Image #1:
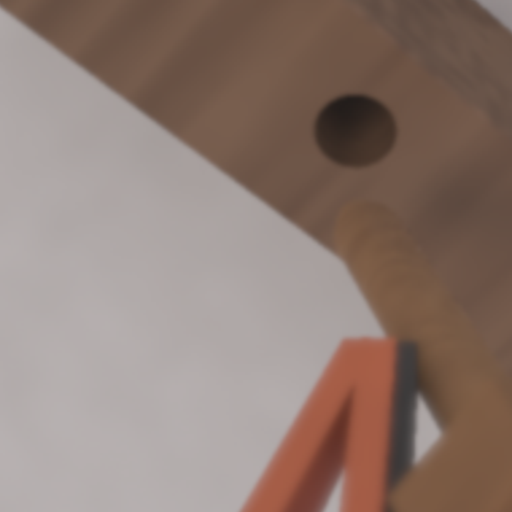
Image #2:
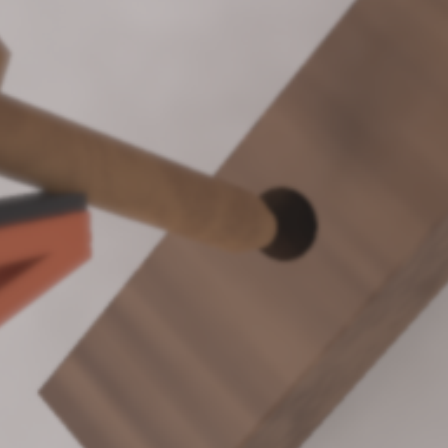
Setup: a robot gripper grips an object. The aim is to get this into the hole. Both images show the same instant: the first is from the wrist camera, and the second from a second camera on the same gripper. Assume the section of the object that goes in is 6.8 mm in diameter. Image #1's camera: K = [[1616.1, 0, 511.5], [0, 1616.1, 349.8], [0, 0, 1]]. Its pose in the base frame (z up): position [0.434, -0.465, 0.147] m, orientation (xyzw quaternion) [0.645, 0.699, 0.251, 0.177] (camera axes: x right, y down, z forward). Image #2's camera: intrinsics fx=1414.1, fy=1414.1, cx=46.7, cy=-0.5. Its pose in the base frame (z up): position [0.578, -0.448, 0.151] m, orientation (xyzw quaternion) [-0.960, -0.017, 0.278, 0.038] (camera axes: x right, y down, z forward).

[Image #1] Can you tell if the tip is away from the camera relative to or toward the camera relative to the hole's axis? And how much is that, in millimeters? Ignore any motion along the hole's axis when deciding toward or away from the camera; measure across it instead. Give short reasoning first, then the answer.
Image #1: tip at (358, 219), hole at (355, 131)
Image #2: tip at (258, 228), hole at (282, 224)
Let g be the gap along the axis, d the offset away from image #1's camera, and s the offset to the right in image #1
s ≈ 0.3 mm
In image #1 it looks 8.6 mm out along the axis: 0.47 g + 0.89 d = 8.6
In image #2 it looks 2.6 mm out along the axis: 0.39 g - 0.91 d - 0.16 s = 2.6
Solving: g = 13.1 mm, d = 2.7 mm
=> 2.7 mm away

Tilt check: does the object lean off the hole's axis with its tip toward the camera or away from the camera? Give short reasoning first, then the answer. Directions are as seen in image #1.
Tip at (358, 219)
30 mm back along its center line: (442, 353)
If it were straight, that would be at (357, 403)
The difference has a component of 42.2 px toward the camera
At about 9.67 px/mm, that's 42.2 / 9.67 = 4.4 mm
Its tail end leans asin(4.4 / 30) = 8° that way, so its tip points away from the camera
=> away

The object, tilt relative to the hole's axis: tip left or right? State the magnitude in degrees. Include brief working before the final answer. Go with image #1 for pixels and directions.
Tip at (358, 219)
30 mm back along its center line: (442, 353)
If it were straight, that would be at (357, 403)
The difference has a component of 84.2 px right
At about 12.03 px/mm, that's 84.2 / 12.03 = 7.0 mm
Its tail end leans asin(7.0 / 30) = 13° that way, so its tip points left
=> 13° left

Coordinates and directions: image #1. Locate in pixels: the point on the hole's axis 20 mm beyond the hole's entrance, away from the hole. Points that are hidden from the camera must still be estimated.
(354, 231)

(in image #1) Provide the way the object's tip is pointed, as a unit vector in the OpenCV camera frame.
[-0.31, -0.44, 0.84]

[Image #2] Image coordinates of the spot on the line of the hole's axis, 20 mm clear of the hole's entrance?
(207, 234)

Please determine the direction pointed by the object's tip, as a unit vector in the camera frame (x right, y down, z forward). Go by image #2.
[0.63, 0.31, 0.71]

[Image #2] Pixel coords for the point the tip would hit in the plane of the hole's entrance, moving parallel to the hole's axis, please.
(305, 222)

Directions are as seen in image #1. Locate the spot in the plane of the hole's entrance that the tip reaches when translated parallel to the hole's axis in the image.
(358, 155)

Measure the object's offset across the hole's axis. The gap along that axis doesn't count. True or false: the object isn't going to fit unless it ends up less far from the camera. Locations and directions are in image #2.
False
